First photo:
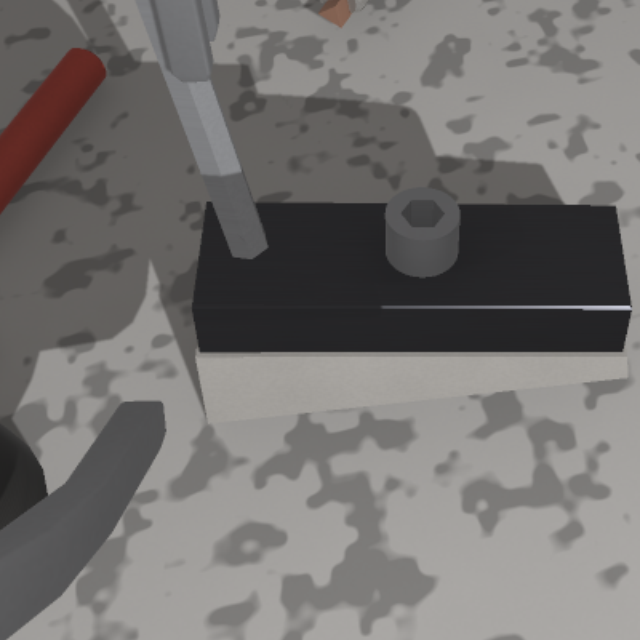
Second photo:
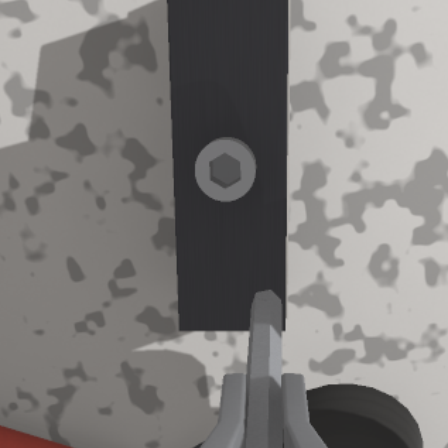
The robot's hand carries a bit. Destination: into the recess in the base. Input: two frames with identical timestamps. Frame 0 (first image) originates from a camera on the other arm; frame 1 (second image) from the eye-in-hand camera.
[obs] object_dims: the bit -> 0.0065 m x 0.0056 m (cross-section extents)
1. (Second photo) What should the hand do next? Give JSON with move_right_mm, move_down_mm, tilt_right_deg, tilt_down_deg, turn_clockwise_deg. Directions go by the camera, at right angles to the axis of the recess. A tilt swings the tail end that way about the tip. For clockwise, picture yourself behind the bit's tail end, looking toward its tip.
{"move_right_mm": -8.4, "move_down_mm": -27.2, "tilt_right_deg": 1, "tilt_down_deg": -9, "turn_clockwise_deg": -17}
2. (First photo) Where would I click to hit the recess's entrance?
[422, 213]
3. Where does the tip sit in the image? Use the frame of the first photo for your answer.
[249, 246]
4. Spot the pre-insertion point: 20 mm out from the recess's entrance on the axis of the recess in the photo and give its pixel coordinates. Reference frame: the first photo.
[424, 119]
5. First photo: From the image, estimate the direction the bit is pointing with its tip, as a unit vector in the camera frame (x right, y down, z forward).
[0.09, 0.65, 0.76]
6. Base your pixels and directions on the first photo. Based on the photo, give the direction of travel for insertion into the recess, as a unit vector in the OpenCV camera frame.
[-0.07, 0.65, 0.76]
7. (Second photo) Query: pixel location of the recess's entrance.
[225, 170]
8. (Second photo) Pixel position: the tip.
[266, 302]
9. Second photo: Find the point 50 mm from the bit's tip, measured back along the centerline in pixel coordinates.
[261, 441]
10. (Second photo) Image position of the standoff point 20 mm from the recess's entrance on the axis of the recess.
[218, 182]
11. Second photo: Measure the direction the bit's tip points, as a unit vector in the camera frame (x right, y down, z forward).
[0.02, -0.45, 0.89]
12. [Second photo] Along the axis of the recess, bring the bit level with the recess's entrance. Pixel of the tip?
[266, 301]
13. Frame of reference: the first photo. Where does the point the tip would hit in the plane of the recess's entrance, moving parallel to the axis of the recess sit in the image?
[250, 249]
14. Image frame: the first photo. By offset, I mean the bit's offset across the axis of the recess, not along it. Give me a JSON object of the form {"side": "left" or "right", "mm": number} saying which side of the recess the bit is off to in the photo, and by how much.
{"side": "left", "mm": 27.7}
